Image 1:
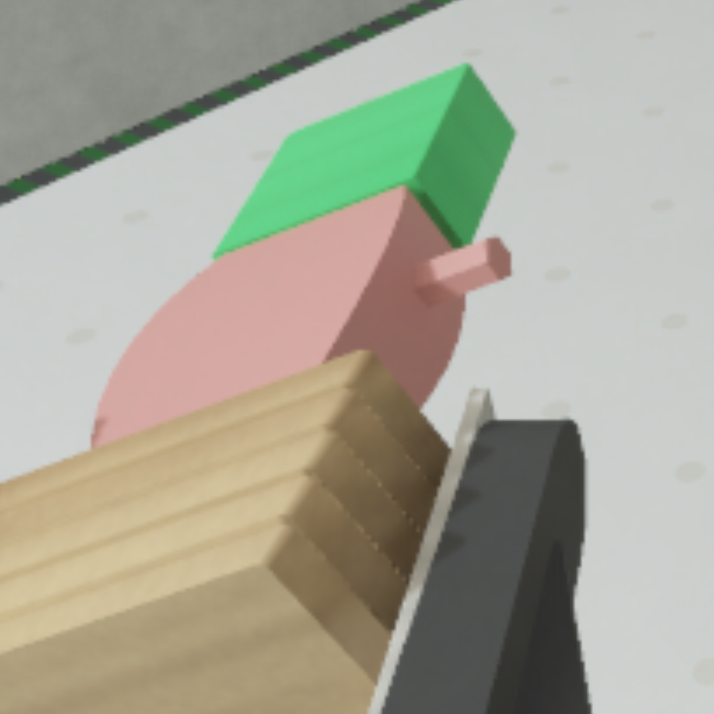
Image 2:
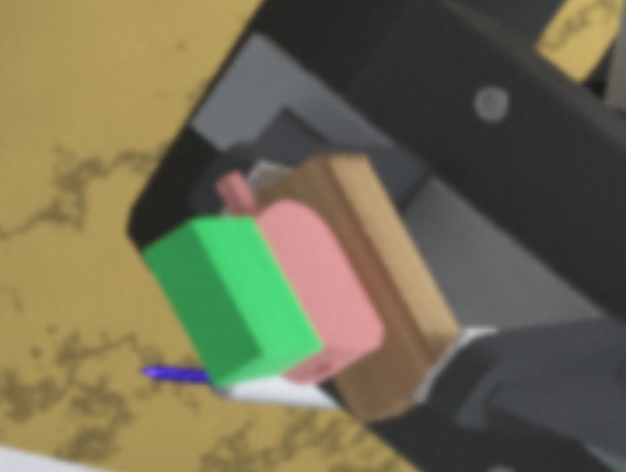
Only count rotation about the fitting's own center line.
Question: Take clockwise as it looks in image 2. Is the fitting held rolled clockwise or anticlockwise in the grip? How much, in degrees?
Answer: 23° clockwise
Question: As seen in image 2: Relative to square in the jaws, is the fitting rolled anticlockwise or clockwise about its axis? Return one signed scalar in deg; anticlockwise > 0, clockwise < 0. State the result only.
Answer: -23
